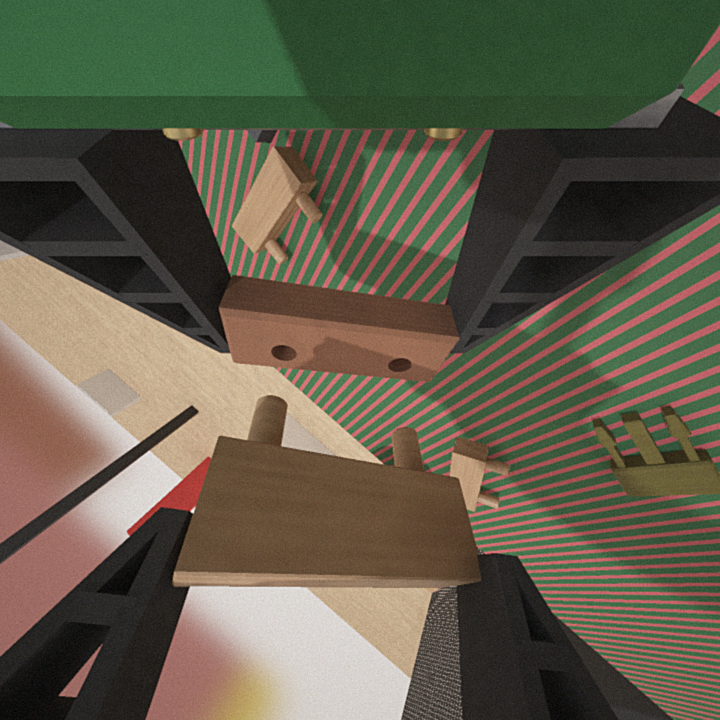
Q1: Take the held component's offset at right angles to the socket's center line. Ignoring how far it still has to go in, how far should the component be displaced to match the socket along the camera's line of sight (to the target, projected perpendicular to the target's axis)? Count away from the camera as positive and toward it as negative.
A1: +3.8 mm

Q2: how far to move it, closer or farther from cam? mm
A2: farther, 3.8 mm

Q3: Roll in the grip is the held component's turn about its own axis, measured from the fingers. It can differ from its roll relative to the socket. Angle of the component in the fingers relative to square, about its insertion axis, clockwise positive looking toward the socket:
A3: +15.3°

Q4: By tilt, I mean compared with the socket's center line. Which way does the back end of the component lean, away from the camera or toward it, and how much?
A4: Toward the camera, 4.7 degrees.

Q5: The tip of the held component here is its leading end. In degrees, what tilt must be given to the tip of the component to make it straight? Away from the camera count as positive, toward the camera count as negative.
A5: -4.7°

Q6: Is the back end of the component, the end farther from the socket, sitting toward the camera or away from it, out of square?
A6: Toward the camera

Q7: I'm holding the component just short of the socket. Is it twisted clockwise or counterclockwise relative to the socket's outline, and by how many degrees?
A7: Clockwise, 15.8 degrees.

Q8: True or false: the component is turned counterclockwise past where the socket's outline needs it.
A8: False
